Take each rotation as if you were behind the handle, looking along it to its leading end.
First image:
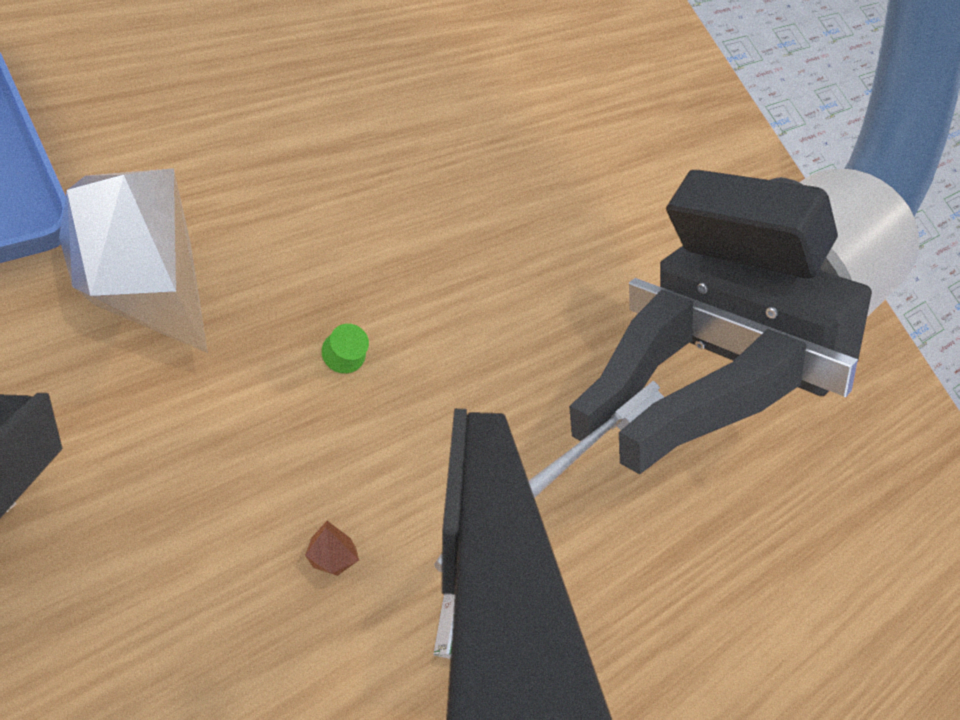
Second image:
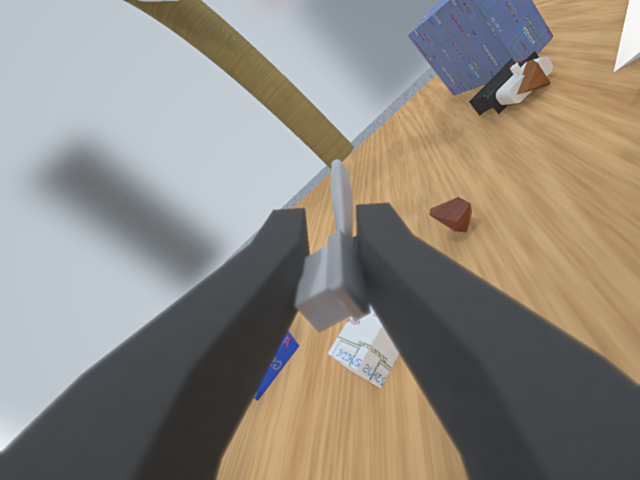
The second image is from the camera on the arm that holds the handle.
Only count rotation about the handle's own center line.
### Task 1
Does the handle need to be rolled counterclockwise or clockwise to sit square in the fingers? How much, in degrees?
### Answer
Clockwise, 32°

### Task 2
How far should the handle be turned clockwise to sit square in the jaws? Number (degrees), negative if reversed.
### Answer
+32
